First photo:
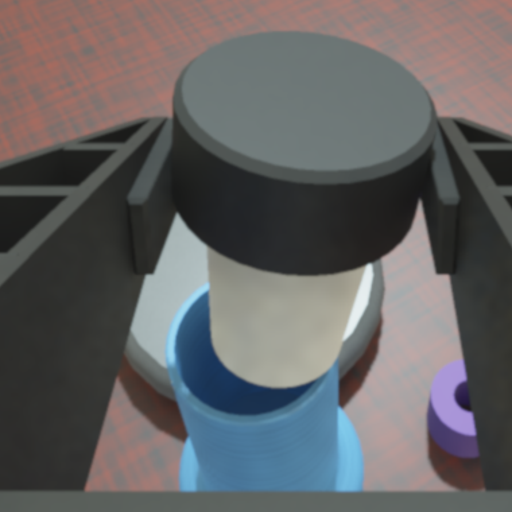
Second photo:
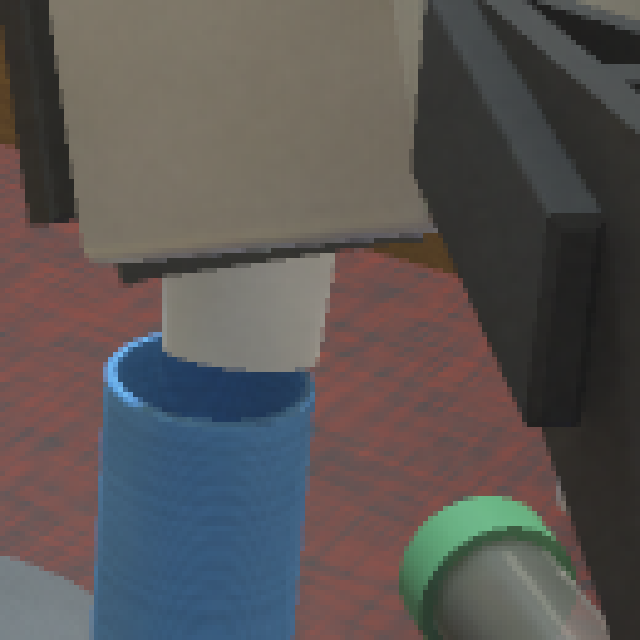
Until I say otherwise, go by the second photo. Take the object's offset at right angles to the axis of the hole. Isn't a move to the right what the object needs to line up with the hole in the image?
No

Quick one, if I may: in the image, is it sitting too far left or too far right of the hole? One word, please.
right

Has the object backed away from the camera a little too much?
Yes

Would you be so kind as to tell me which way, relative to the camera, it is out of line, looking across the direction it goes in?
Away from the camera

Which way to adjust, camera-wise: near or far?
Near.

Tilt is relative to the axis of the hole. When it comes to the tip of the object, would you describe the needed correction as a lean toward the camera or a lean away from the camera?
Away
